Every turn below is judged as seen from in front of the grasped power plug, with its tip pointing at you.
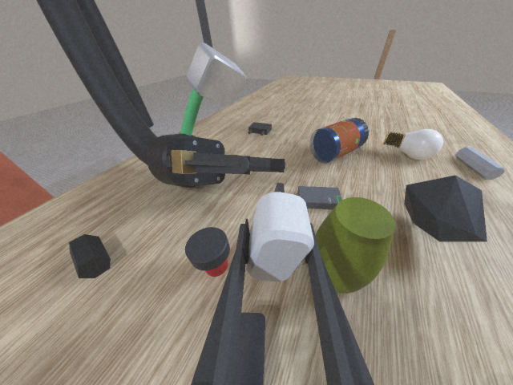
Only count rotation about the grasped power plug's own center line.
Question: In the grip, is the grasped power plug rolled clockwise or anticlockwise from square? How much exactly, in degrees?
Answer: anticlockwise, 15°
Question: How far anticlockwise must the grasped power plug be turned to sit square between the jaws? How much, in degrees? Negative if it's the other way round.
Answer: -15
